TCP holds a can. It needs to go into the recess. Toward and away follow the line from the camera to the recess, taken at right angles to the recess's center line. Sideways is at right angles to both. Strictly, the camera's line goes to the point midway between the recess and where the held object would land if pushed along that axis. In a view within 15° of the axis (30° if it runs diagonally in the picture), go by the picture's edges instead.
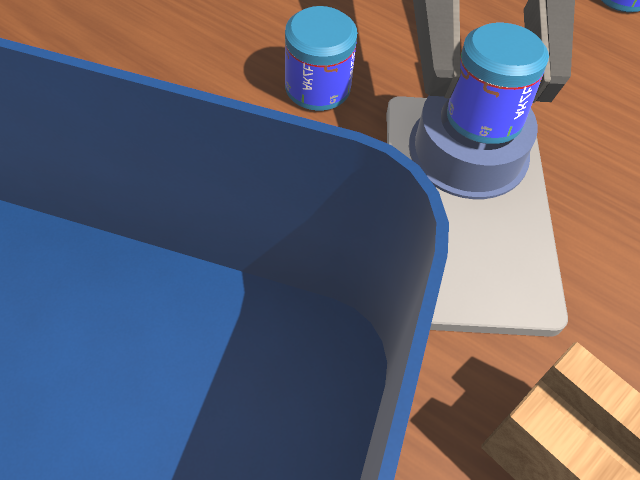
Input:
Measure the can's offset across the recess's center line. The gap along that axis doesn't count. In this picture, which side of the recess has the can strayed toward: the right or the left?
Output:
It has strayed toward the right.
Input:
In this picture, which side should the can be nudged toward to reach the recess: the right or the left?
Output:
It should be nudged toward the left.
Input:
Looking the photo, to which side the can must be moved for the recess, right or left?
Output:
Left
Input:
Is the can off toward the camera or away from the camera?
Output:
toward the camera
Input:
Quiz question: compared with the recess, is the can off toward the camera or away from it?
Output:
Toward it
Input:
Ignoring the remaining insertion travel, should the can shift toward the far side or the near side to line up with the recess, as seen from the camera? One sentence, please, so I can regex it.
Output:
It should shift toward the far side.
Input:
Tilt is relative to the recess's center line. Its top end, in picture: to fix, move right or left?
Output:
right
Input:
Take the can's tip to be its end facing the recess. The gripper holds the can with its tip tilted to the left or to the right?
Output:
The tip is tilted to the right.
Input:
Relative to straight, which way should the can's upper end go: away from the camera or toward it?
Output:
Its upper end should go toward the camera.
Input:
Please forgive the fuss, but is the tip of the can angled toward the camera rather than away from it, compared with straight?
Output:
Yes
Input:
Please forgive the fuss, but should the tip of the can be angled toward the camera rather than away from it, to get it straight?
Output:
No
